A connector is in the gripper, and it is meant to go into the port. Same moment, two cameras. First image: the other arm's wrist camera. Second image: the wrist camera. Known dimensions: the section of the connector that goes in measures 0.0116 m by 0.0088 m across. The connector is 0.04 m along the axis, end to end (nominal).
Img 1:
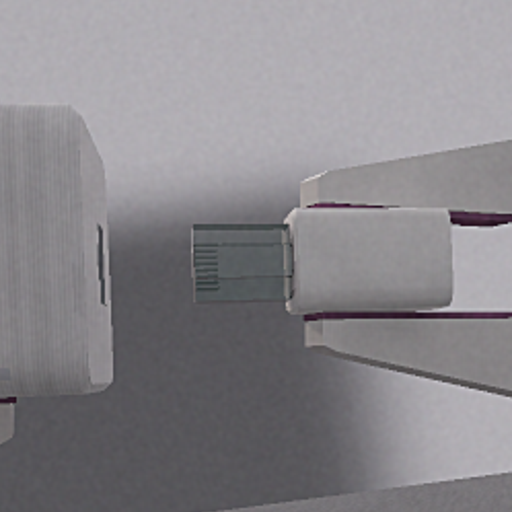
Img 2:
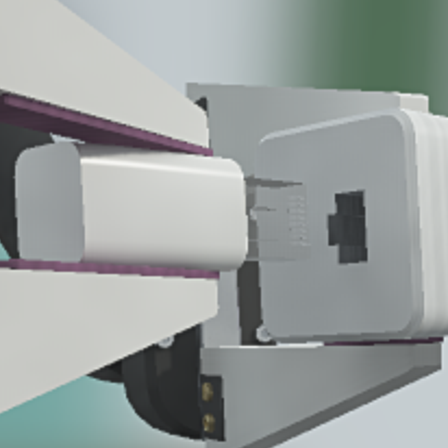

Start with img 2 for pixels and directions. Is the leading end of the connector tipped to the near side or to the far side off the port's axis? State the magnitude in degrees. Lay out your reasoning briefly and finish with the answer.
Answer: If it were straight, the connector would be seen about 50° from end-on
It's seen about 48° from end-on
Its rear end leans 50 - 48 = 2° to the near side, so its leading end points to the far side
Answer: far side, 2 degrees
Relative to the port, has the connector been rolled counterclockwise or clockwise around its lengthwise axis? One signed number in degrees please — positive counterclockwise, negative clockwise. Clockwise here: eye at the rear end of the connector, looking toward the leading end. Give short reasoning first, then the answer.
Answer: Across its leading end, its midline runs from (292, 186) to (296, 260)
Matched to the port, that would run from (292, 186) to (296, 260)
So it's rolled about 0°
Answer: 0
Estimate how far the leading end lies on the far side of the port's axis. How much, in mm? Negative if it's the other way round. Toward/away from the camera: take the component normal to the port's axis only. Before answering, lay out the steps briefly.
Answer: Img 2: leading end at (294, 223), port at (351, 227)
Img 1: leading end at (192, 265), port at (101, 265)
Let g be the gap along the axis, d the offset away from img 2's camera, and s the offset downward in img 2
s ≈ -0.2 mm
In img 2 it looks 8.6 mm out along the axis: 0.73 g + 0.69 d = 8.6
In img 1 it looks 13.7 mm out along the axis: 1.0 g - 0.09 d - 0.02 s = 13.7
Solving: g = 13.5 mm, d = -1.9 mm
Answer: -1.9
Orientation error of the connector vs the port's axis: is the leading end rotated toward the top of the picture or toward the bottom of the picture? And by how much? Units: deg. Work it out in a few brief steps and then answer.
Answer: Leading end at (294, 223)
30 mm back along its center line: (119, 211)
If it were straight, that would be at (115, 213)
The difference has a component of 1.3 px toward the top of the picture
At about 7.6 px/mm, that's 1.3 / 7.6 = 0.2 mm
Its rear end leans asin(0.2 / 30) = 0° that way
Answer: 0 degrees
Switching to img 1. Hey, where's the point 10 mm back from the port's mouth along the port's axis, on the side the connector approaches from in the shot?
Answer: (169, 264)
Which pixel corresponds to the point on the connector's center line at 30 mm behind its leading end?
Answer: (382, 261)
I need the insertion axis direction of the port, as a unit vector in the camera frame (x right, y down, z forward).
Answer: [-0.99, 0.04, -0.16]
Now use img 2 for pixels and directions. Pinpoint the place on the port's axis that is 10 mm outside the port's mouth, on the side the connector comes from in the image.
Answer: (304, 224)
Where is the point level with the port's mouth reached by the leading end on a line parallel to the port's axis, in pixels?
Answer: (358, 226)
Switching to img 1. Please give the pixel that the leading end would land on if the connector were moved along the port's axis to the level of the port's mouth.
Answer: (102, 267)
